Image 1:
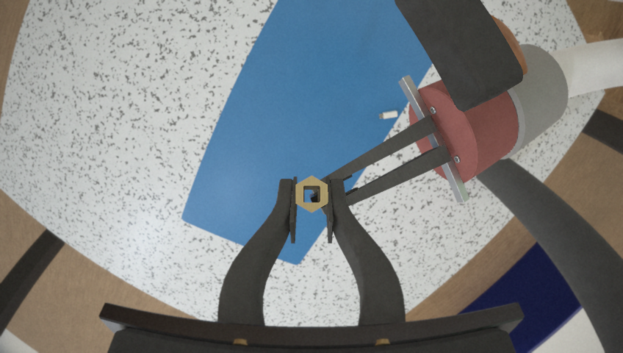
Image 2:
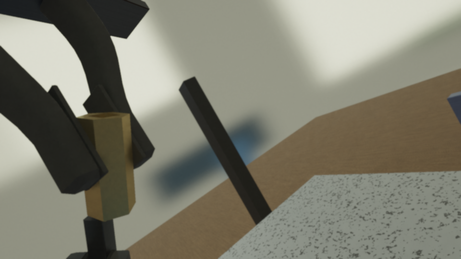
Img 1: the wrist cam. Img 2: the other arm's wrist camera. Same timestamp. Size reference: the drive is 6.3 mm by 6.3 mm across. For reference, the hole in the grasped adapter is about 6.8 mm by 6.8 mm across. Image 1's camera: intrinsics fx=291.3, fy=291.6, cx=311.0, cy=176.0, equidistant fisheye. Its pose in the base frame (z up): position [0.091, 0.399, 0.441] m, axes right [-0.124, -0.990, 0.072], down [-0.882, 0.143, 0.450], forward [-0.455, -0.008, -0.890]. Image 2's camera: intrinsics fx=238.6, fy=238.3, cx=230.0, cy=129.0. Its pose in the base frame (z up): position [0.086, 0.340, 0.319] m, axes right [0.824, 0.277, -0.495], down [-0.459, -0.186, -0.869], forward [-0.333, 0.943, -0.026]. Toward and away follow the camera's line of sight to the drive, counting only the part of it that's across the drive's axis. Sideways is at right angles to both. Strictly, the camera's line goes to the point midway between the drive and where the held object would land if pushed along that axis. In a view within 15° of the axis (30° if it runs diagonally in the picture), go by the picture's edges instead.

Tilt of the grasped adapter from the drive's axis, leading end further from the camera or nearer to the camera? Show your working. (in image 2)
If it were straight, the grasped adapter would be seen about 64° from end-on
It's seen about 62° from end-on
Its tail end leans 64 - 62 = 2° nearer to the camera, so its leading end points further from the camera
Final answer: further
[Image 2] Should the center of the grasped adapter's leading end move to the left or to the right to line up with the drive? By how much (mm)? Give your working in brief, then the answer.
Leading end at [112, 209], drive at [98, 215]
Gap along the axis ≈ 0.8 mm
Pushed straight on, it lands at [113, 211]
Its miss has a component of 15.5 px to the right
Scale that way ≈ 3.47 px/mm
Offset = 15.5 / 3.47 = 4.5 mm
Final answer: left, 4.5 mm
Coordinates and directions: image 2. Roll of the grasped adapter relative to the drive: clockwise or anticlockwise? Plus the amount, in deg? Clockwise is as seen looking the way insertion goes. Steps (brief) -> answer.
Across its leading end, its midline runs from [95, 219] to [128, 200]
Matched to the drive, that would run from [101, 220] to [122, 199]
So it's rolled about 21° clockwise
Final answer: clockwise, 21 deg
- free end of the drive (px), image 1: [318, 201]
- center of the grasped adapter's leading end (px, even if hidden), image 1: [311, 196]
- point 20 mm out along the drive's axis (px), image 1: [319, 202]
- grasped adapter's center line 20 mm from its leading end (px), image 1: [311, 195]
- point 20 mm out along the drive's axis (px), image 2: [90, 156]
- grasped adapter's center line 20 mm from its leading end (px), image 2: [107, 152]
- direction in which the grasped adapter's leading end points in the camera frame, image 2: [-0.02, 0.98, 0.21]
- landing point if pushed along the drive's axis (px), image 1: [311, 196]
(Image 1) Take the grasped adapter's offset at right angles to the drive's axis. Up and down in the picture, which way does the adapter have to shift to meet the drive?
Down
